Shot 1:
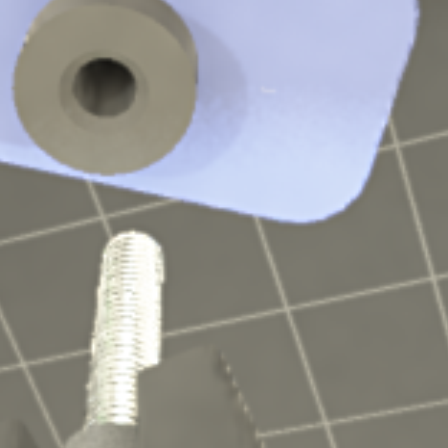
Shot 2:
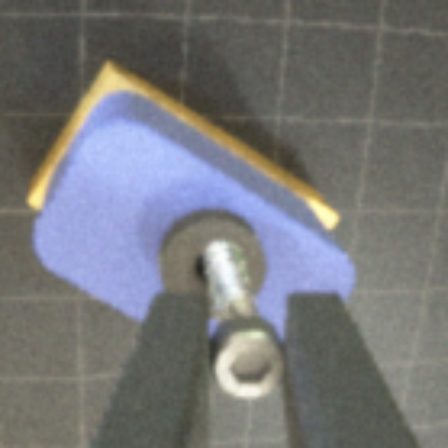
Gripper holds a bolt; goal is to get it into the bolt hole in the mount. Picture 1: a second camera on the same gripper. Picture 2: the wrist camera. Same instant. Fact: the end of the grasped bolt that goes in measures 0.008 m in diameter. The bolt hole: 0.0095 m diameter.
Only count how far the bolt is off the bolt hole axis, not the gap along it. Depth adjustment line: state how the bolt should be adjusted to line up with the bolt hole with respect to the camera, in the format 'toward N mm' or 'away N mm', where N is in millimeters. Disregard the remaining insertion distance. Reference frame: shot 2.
away 13.4 mm
